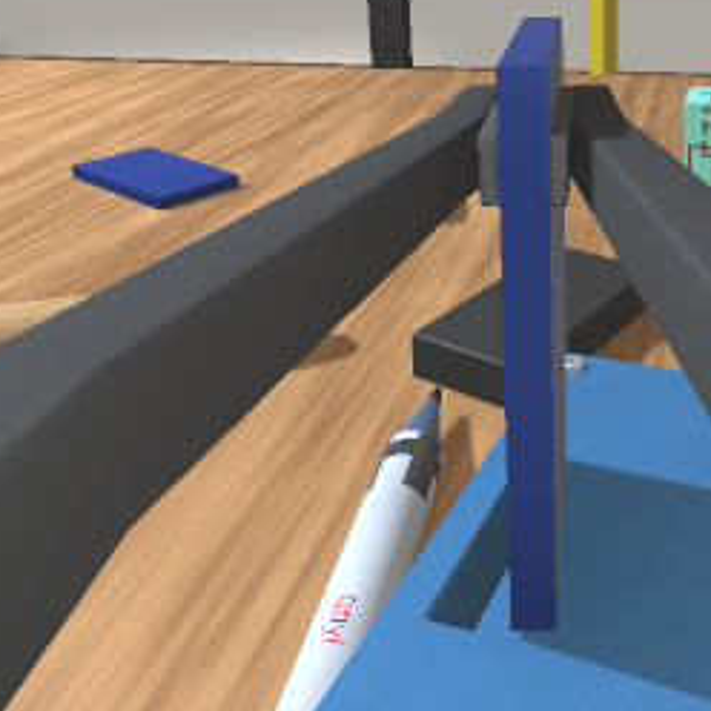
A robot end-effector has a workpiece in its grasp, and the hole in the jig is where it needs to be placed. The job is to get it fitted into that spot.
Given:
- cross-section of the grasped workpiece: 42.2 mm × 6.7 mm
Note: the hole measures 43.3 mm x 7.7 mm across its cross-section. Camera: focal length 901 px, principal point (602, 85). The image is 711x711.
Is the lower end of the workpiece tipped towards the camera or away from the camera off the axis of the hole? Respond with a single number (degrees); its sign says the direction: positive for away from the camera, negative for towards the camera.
0
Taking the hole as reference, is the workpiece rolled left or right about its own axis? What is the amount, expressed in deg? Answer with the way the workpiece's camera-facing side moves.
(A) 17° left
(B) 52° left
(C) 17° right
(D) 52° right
C
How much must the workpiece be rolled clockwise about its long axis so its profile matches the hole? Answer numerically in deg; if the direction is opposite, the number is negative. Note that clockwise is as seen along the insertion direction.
17
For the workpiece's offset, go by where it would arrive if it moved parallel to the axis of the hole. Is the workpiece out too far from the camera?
No
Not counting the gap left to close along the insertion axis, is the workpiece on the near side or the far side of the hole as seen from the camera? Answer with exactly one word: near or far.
near
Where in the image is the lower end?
(542, 531)
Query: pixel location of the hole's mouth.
(505, 526)
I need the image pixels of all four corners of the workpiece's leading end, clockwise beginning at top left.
(532, 454), (566, 454), (555, 631), (511, 631)
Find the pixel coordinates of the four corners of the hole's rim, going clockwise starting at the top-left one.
(530, 449), (567, 456), (473, 628), (427, 616)
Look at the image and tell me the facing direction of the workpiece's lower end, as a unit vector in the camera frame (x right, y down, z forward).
[0.00, 0.97, 0.23]
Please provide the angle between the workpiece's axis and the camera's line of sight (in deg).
51
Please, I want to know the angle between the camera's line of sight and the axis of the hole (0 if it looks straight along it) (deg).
51
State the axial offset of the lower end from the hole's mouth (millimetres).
1.0
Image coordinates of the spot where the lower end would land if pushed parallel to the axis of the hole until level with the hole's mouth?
(542, 536)
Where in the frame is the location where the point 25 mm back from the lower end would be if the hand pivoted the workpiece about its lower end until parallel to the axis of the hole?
(540, 400)
